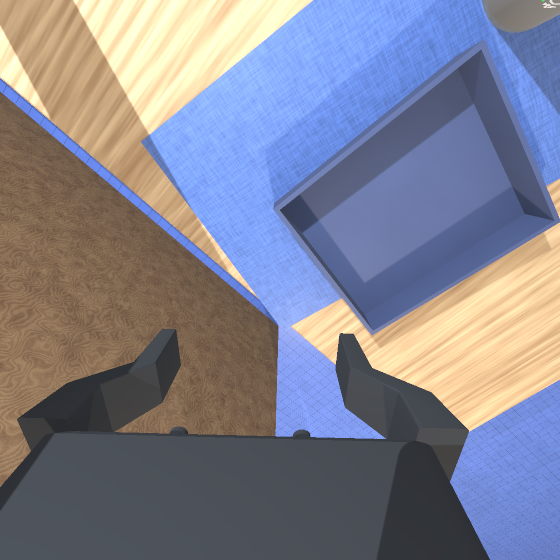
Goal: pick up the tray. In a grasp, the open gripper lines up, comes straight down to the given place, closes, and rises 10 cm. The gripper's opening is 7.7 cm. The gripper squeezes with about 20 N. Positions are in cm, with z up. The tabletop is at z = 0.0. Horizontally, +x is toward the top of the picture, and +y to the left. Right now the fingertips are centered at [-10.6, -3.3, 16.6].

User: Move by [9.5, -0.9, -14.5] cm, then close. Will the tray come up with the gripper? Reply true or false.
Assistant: false

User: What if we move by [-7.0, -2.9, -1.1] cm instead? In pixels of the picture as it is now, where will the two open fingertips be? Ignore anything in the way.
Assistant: [246, 431] and [372, 434]

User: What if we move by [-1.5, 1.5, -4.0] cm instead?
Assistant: [178, 329] and [300, 332]
